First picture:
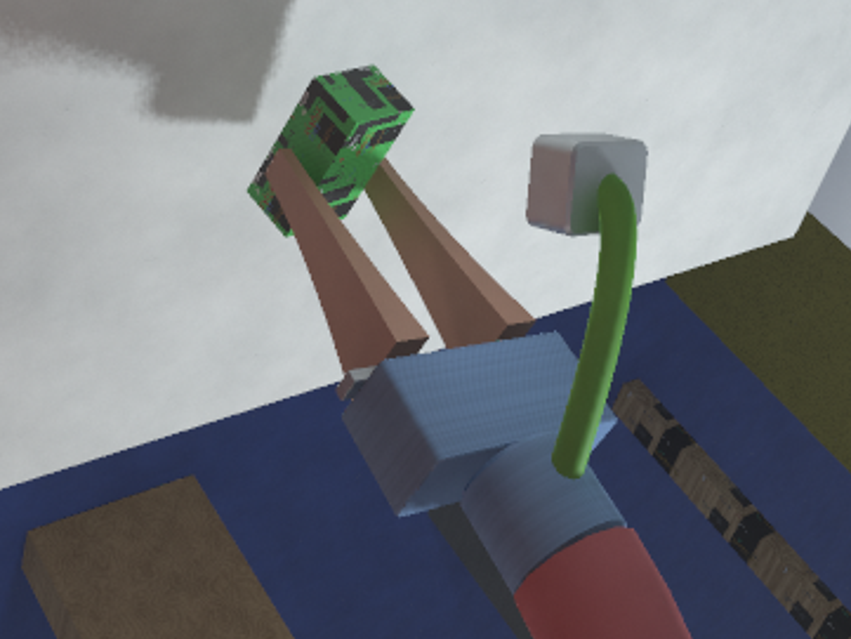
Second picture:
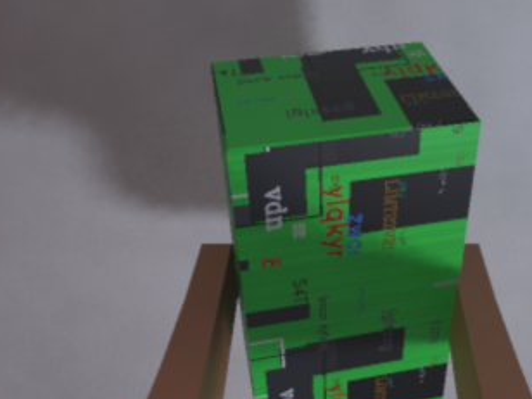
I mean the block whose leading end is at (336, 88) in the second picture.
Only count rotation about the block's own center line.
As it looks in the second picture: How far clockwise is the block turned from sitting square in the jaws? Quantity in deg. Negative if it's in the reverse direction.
-13
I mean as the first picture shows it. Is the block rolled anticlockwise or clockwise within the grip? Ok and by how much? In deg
13° anticlockwise
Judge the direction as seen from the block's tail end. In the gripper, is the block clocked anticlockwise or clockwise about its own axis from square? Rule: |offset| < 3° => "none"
Clockwise
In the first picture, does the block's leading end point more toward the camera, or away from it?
Toward
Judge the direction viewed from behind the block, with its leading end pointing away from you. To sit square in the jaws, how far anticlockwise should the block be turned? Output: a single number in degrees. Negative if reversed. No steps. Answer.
13
